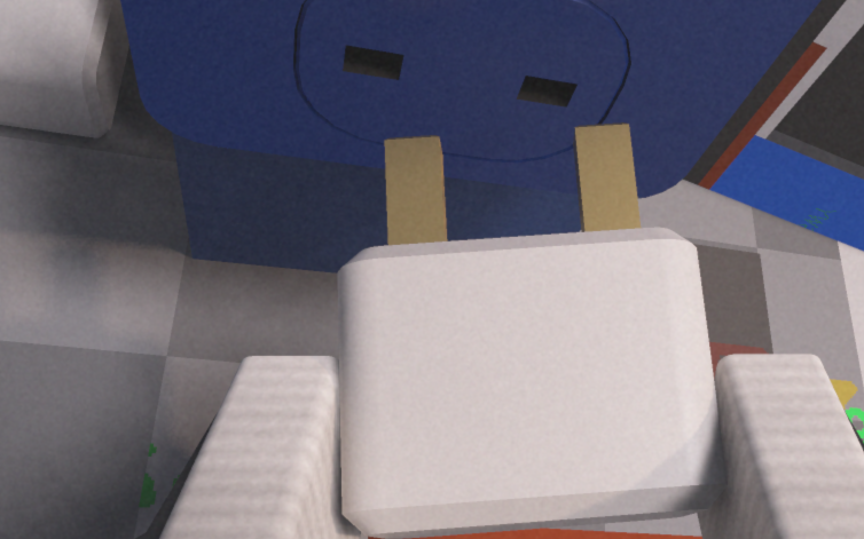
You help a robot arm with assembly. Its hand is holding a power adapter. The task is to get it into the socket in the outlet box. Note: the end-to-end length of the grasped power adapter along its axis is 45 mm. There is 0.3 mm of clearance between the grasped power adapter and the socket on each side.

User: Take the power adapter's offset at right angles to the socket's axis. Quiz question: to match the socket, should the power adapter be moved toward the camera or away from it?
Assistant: Away from it
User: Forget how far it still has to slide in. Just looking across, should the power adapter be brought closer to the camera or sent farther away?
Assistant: farther away
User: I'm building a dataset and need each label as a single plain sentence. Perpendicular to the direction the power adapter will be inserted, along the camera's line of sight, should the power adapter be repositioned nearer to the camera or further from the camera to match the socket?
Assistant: It should be repositioned further from the camera.
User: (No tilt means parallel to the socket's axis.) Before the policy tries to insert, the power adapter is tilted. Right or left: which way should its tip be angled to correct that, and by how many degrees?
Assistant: Right, 3 degrees
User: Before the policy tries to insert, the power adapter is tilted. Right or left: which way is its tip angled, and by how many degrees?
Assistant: Left, 3 degrees
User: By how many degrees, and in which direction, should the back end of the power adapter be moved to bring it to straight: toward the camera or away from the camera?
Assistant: 9°, toward the camera
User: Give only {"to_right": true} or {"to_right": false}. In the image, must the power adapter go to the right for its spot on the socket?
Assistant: {"to_right": false}
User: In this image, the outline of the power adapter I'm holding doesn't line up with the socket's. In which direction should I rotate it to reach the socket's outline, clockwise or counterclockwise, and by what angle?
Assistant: Clockwise, 16°.
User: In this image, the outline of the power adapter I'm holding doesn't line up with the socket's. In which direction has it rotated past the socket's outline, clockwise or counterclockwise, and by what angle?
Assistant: Counterclockwise, 16°.
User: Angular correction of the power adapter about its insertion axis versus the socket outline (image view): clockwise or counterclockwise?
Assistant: clockwise
